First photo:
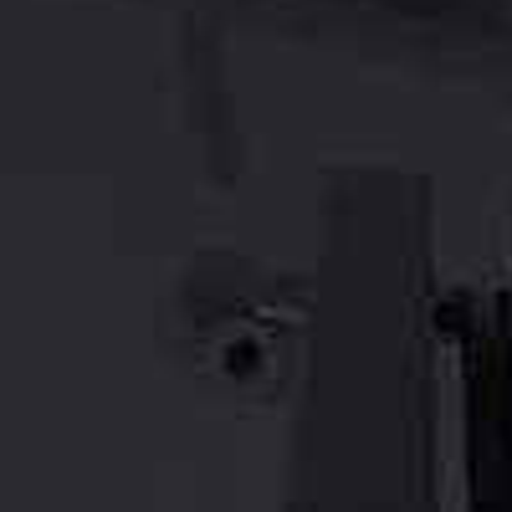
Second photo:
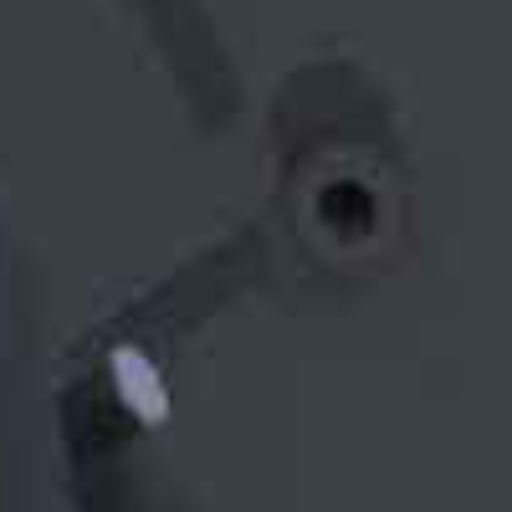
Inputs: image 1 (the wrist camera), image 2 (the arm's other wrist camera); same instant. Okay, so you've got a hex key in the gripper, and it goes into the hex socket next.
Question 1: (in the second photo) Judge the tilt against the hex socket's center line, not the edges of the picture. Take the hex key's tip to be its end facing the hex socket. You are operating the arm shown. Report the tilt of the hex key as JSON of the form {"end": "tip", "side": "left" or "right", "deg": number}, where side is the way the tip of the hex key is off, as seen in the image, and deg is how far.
{"end": "tip", "side": "right", "deg": 20}
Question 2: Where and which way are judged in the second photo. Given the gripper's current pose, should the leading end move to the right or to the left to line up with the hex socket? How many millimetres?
Right, 5.9 mm
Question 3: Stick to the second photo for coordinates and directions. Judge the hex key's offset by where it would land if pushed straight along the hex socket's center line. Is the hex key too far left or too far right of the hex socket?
left
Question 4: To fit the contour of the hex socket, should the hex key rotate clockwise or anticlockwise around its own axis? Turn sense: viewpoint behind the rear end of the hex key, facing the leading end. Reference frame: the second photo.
Clockwise
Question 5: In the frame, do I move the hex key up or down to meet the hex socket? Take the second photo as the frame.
up
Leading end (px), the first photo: [264, 294]
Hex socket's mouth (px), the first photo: [244, 360]
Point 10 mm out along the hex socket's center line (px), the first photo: [251, 405]
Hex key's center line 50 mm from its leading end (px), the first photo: [463, 316]
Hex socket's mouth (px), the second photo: [347, 209]
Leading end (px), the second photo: [244, 255]
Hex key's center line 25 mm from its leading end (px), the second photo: [74, 376]
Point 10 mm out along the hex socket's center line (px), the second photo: [353, 258]
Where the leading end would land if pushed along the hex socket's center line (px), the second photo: [244, 244]
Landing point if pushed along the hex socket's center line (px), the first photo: [262, 285]
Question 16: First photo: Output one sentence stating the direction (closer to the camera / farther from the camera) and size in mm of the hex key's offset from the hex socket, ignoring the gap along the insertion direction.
The hex key is 5.9 mm closer to the camera.
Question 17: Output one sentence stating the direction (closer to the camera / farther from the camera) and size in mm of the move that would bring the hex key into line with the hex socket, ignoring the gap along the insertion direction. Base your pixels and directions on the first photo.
Move it 5.9 mm farther from the camera.
